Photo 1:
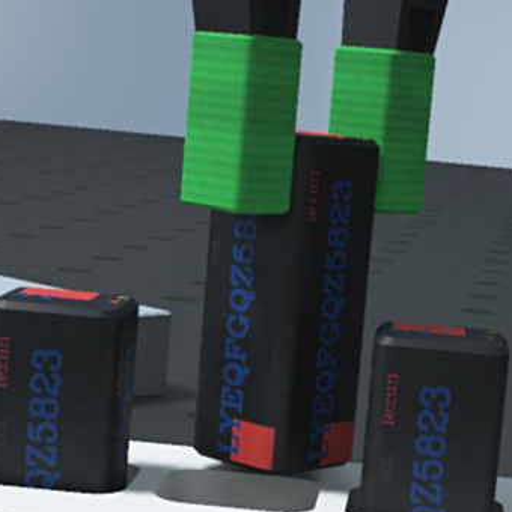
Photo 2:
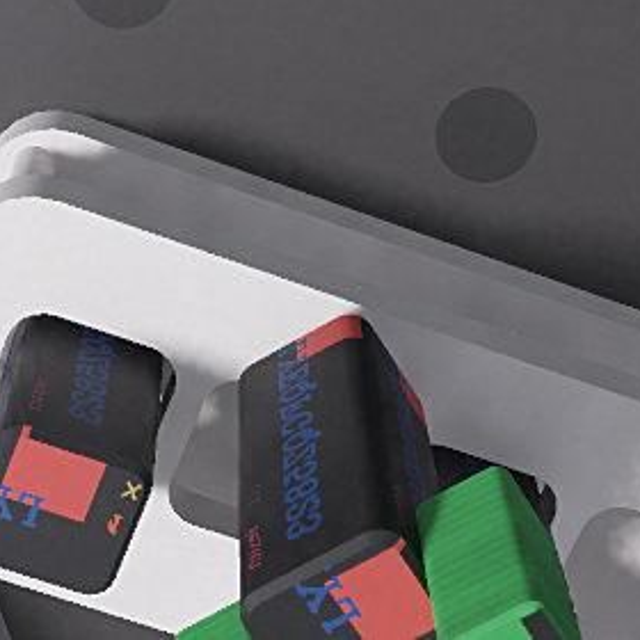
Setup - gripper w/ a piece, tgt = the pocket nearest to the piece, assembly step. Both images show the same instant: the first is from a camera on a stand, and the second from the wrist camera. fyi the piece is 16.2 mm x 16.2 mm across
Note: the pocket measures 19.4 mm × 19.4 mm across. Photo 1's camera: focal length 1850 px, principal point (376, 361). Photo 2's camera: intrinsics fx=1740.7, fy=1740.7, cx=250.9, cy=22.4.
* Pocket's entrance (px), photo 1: (239, 490)
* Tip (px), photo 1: (271, 459)
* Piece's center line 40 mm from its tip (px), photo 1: (297, 148)
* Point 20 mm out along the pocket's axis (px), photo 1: (252, 329)
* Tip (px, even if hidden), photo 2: (331, 394)
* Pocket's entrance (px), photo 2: (268, 469)
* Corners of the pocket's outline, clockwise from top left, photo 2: (217, 369), (380, 424), (317, 565), (157, 513)
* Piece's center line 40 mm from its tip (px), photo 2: (355, 622)
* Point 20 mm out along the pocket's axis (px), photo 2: (271, 576)
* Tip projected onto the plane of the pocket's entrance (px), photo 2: (330, 386)
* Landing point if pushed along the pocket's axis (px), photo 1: (270, 471)
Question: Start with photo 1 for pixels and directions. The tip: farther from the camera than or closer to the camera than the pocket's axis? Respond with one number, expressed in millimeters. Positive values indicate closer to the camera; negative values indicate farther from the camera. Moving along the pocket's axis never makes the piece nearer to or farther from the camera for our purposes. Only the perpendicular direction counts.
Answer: -11.8
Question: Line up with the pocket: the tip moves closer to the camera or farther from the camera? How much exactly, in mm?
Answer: Closer, 11.8 mm
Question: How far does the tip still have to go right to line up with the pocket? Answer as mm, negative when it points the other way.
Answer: -3.7
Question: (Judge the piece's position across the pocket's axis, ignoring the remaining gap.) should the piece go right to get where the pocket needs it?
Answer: no
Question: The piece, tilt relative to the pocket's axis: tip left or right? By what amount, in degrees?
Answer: 0°
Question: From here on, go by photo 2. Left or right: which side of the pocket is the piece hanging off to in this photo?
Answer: right
